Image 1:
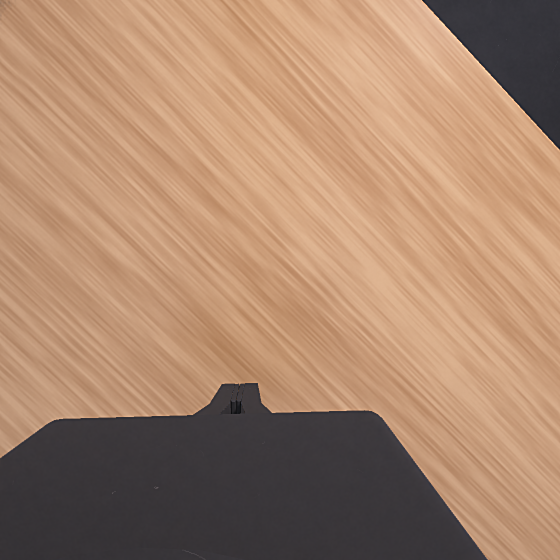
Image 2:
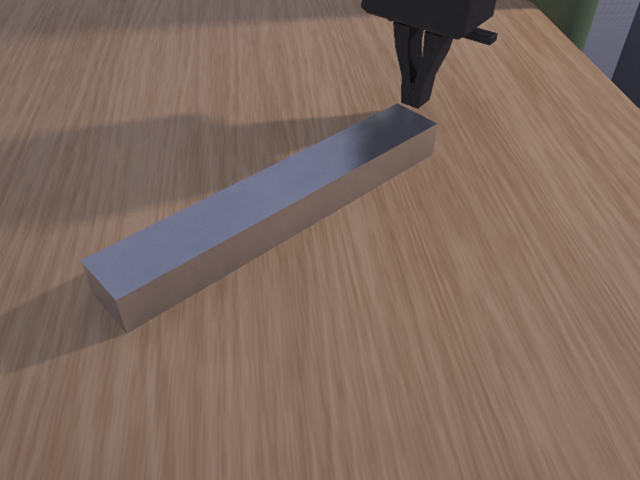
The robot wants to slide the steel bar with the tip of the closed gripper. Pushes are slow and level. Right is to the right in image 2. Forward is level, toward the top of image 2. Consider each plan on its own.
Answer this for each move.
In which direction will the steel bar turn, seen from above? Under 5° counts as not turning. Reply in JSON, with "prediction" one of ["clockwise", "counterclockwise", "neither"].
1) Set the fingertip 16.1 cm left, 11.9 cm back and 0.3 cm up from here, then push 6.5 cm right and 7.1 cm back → {"prediction": "counterclockwise"}
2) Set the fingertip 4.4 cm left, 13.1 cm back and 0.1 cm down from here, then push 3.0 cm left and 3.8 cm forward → {"prediction": "counterclockwise"}
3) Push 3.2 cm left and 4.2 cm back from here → {"prediction": "neither"}
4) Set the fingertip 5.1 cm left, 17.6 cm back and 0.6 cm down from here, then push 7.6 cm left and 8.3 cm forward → {"prediction": "counterclockwise"}
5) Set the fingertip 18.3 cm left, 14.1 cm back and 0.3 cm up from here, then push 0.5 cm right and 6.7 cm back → {"prediction": "counterclockwise"}
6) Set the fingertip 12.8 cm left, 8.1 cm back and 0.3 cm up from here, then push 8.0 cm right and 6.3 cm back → {"prediction": "clockwise"}
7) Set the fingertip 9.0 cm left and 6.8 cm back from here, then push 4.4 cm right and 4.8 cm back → {"prediction": "clockwise"}
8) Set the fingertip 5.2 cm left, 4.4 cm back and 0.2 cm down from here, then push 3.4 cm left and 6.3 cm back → {"prediction": "clockwise"}
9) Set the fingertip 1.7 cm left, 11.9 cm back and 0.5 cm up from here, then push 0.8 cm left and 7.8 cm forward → {"prediction": "counterclockwise"}
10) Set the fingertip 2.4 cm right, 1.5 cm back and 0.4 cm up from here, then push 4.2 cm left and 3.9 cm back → {"prediction": "neither"}
